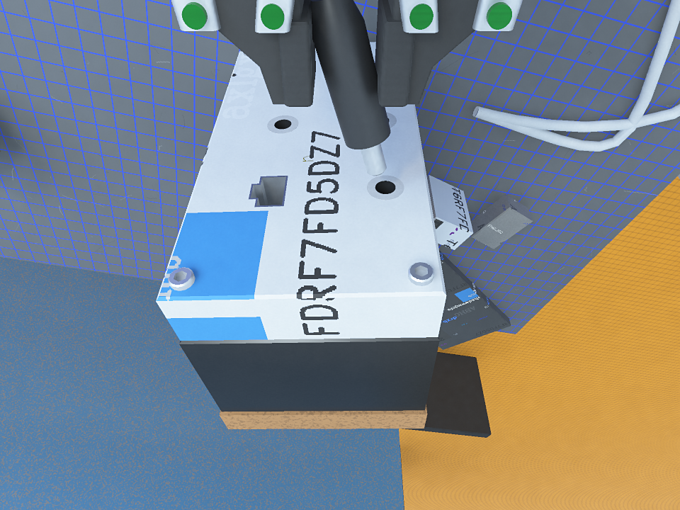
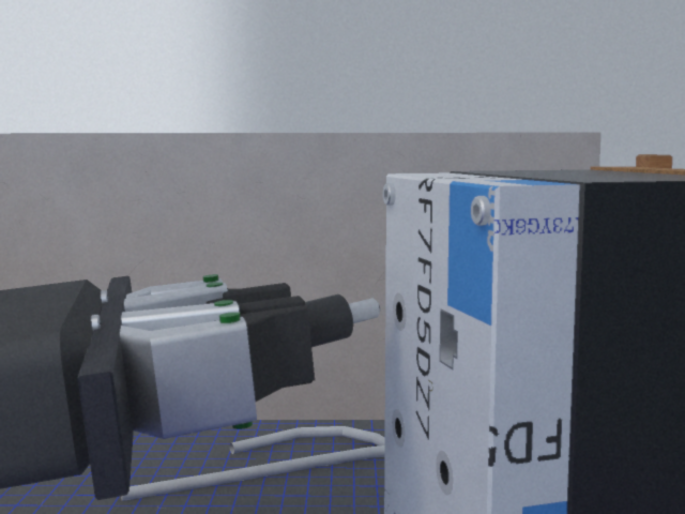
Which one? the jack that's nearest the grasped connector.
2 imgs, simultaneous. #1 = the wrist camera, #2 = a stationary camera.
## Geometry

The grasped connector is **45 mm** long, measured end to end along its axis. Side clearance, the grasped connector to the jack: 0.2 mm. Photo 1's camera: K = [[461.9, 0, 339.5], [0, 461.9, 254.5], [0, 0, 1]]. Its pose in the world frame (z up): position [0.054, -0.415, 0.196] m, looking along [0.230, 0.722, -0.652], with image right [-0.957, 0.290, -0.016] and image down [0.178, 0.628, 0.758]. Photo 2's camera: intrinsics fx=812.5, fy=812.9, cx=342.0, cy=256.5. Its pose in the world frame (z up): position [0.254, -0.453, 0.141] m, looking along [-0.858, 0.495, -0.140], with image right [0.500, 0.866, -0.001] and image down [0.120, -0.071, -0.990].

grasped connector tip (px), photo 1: (377, 171)
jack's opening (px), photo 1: (385, 187)
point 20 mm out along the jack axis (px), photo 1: (387, 127)
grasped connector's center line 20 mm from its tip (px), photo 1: (358, 104)
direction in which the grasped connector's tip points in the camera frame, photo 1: [0.28, 0.71, 0.64]
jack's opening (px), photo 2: (399, 311)
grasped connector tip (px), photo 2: (376, 307)
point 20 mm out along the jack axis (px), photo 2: (330, 316)
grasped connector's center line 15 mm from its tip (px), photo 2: (328, 319)
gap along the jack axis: 7.6 mm
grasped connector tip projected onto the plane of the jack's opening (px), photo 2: (402, 305)
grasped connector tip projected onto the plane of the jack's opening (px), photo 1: (377, 192)

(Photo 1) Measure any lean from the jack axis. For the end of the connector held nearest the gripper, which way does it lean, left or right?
left

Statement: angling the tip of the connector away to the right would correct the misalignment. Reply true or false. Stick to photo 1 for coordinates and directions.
false

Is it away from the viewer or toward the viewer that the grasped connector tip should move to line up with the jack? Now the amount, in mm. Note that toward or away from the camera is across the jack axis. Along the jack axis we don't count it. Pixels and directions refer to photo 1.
2.3 mm away

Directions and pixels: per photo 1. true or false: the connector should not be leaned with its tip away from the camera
false

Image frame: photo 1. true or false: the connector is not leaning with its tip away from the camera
true

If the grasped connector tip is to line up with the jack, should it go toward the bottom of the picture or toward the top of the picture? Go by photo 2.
down

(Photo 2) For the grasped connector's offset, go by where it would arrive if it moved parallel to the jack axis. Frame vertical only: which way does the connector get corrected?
Toward the bottom
